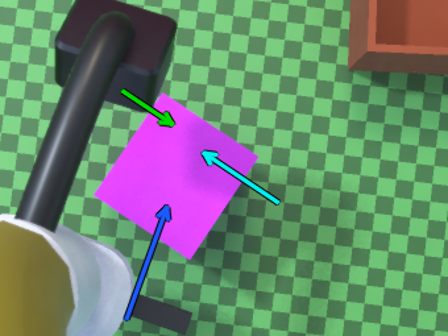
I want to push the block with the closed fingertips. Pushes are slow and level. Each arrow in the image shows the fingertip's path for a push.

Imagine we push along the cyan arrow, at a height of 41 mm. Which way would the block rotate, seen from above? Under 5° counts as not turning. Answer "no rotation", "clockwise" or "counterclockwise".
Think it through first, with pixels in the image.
The push goes from [277, 202] to [204, 153].
In the image, it goes mostly left.
The center of mass is at [176, 180].
The push's line passes above the center of mass.
Pushing left, above the center of mass, turns it counterclockwise.
Answer: counterclockwise
